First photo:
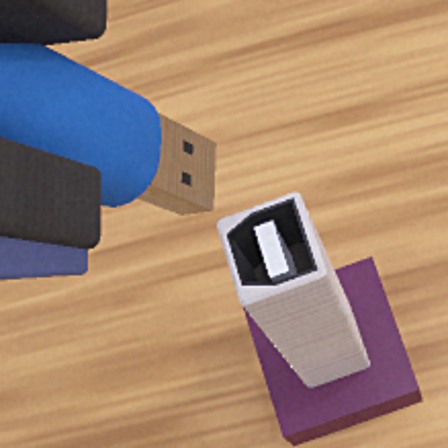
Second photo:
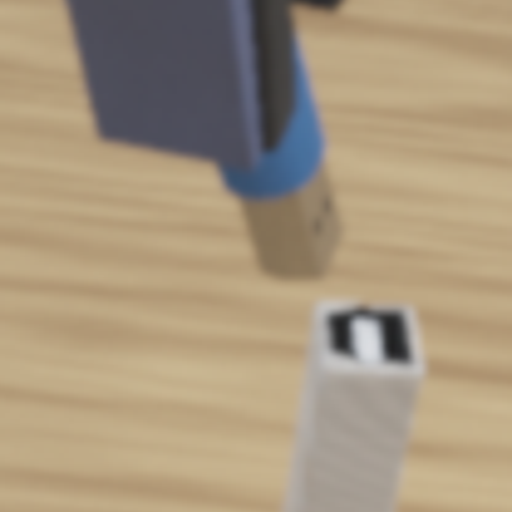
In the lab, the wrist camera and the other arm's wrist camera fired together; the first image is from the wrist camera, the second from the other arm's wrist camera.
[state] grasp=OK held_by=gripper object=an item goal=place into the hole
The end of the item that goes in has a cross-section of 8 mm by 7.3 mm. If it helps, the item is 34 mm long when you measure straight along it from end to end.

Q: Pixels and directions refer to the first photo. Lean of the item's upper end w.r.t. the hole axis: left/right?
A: left

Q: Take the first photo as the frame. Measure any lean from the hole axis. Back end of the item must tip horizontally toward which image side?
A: Right

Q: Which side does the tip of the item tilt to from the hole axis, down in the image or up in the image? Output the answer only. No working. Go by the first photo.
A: up

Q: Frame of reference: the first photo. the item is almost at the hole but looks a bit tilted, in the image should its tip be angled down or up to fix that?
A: its tip should be angled down.

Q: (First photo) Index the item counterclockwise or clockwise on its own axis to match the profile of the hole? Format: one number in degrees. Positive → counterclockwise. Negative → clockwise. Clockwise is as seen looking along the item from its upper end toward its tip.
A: 21

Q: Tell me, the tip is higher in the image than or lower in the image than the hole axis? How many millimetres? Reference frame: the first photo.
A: 8 mm higher

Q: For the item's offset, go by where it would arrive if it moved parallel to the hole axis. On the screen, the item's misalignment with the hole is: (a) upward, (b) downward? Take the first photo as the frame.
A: (a) upward

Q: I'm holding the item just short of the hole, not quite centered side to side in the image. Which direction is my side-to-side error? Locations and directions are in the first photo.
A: Leftward.

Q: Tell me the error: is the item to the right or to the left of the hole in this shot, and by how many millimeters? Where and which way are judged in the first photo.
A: To the left, 9 millimeters

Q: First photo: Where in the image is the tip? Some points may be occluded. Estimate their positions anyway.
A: [189, 181]

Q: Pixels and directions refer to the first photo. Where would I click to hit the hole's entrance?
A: [269, 246]

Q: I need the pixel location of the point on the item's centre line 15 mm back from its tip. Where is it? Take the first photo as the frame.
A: [106, 144]

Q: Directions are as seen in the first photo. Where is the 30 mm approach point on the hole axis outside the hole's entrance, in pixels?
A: [195, 121]

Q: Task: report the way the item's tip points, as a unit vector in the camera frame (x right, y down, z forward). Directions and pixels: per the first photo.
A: [0.45, 0.15, 0.88]

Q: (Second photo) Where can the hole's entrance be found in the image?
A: [368, 334]

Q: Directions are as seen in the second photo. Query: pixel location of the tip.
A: [301, 258]

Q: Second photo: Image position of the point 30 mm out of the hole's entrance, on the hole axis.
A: [415, 77]

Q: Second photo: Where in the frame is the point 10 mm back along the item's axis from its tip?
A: [279, 181]

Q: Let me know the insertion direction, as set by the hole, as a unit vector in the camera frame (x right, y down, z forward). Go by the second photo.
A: [-0.10, 0.79, 0.60]

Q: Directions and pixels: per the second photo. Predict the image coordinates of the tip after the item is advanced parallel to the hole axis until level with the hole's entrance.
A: [299, 269]

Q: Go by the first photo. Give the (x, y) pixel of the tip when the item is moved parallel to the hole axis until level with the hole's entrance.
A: [193, 186]

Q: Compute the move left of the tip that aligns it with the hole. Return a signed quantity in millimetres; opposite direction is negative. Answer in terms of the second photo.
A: -8

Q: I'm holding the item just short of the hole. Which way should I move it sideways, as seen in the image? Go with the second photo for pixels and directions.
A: Right.
